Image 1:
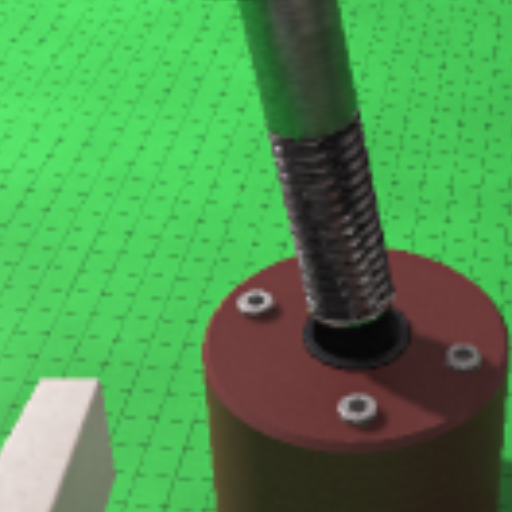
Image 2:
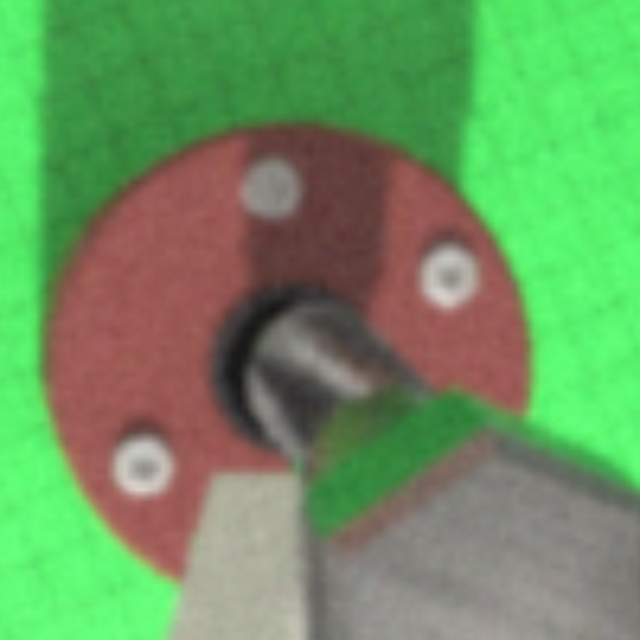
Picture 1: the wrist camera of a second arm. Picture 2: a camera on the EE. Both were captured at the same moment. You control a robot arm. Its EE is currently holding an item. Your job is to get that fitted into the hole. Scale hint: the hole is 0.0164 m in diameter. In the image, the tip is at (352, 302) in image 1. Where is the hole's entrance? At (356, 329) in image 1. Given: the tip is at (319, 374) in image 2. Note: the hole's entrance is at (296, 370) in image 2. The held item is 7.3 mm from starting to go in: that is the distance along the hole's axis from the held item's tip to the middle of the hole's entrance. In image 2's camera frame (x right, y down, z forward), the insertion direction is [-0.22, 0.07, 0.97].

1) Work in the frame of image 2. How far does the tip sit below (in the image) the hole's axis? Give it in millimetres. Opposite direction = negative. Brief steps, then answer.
Tip at (319, 374), hole at (296, 370)
Gap along the axis ≈ 7.3 mm
Pushed straight in, it lands at (309, 371)
Its miss has a component of 0.4 px down in the image
Scale that way ≈ 8.96 px/mm
Offset = 0.4 / 8.96 = 0.0 mm
=> 0.0
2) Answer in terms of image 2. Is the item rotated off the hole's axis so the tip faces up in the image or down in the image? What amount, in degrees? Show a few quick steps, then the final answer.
Tip at (319, 374)
50 mm back along its center line: (420, 510)
If it were straight, that would be at (416, 402)
The difference has a component of 109.1 px down in the image
At about 11.8 px/mm, that's 109.1 / 11.8 = 9.2 mm
Its rear end leans asin(9.2 / 50) = 11° that way, so its tip points up in the image
=> Up, 11°
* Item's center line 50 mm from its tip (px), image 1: (298, 49)
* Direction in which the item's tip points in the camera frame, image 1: [0.14, 0.87, 0.48]
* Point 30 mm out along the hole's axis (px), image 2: (343, 384)
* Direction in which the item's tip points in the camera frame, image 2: [-0.23, -0.11, 0.97]
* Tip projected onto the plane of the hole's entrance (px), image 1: (352, 333)
